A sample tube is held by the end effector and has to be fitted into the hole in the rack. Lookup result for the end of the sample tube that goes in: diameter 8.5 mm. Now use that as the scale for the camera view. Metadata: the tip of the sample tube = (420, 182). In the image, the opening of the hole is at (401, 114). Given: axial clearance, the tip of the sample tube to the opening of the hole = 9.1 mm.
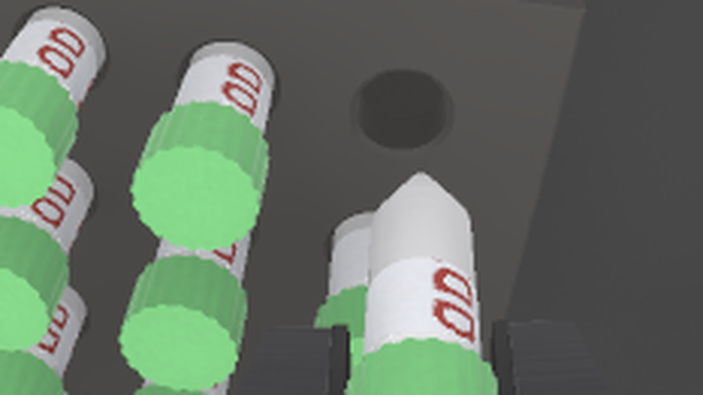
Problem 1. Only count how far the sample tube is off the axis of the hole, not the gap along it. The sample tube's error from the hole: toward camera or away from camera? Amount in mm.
Away from camera, 2.3 mm.

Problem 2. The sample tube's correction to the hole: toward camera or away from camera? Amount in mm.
Toward camera, 2.3 mm.
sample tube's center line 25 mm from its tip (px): (422, 358)
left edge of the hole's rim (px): (355, 114)
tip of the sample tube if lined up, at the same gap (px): (402, 162)
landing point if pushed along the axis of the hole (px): (419, 133)
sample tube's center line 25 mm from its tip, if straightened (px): (426, 360)
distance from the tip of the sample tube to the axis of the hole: 2.9 mm
